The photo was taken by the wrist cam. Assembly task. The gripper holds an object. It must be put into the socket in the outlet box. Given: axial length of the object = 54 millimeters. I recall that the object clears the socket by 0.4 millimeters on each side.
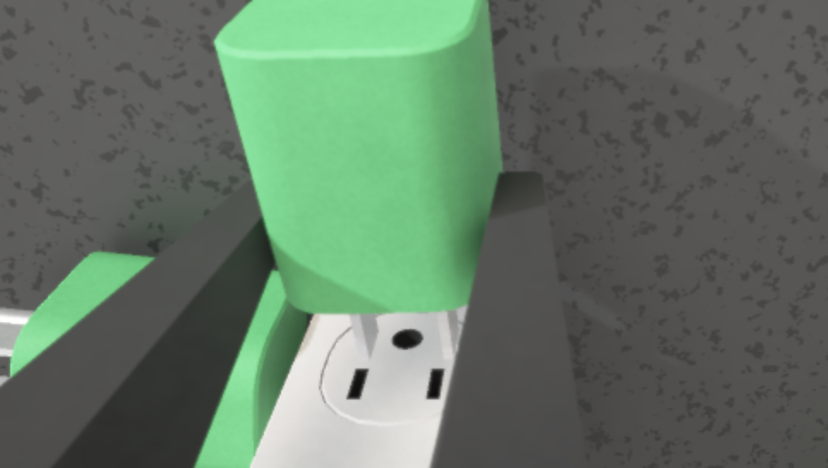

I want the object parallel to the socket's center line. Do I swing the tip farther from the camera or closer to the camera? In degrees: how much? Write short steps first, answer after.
If it were straight, the object would be seen about 51° from end-on
It's seen about 48° from end-on
Its back end leans 51 - 48 = 3° closer to the camera, so its tip points farther from the camera
Answer: Closer, 3°
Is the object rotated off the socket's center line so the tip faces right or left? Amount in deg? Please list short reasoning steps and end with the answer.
Tip at (416, 323)
50 mm back along its center line: (366, 32)
If it were straight, that would be at (397, 22)
The difference has a component of 31.8 px left
At about 7.93 px/mm, that's 31.8 / 7.93 = 4.0 mm
Its back end leans asin(4.0 / 50) = 5° that way, so its tip points right
Answer: Right, 5°
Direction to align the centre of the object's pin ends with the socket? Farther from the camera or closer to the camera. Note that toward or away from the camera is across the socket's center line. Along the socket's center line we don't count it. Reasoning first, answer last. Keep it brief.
Tip at (416, 323), socket at (401, 361)
Gap along the axis ≈ 11.8 mm
Pushed straight in, it lands at (420, 379)
Its miss has a component of 19.8 px closer to the camera
Scale that way ≈ 4.11 px/mm
Offset = 19.8 / 4.11 = 4.8 mm
Answer: Farther
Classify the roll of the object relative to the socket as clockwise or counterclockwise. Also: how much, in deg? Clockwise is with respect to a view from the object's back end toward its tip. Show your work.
Across its tip, its midline runs from (372, 324) to (461, 322)
Matched to the socket, that would run from (372, 325) to (461, 321)
So it's rolled about 2° clockwise
Answer: Clockwise, 2°
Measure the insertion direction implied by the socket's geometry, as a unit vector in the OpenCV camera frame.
[-0.04, 0.90, 0.44]
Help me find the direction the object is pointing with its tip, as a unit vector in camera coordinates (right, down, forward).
[0.02, 0.87, 0.50]
